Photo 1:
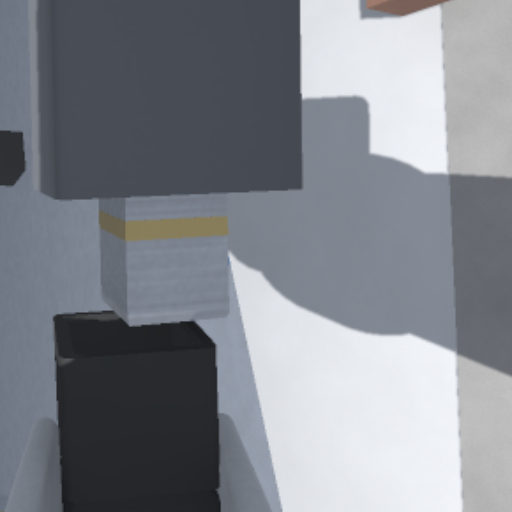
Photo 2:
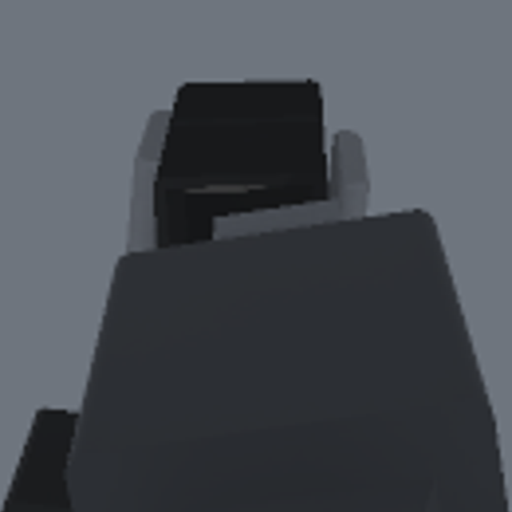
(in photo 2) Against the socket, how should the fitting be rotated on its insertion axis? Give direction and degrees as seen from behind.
Clockwise 7°
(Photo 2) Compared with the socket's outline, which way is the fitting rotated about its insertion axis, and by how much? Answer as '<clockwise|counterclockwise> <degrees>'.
counterclockwise 7
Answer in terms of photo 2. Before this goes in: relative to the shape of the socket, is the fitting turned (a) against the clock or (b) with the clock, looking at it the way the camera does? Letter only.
a
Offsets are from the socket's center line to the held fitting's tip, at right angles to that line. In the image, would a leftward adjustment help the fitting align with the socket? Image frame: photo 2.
Yes
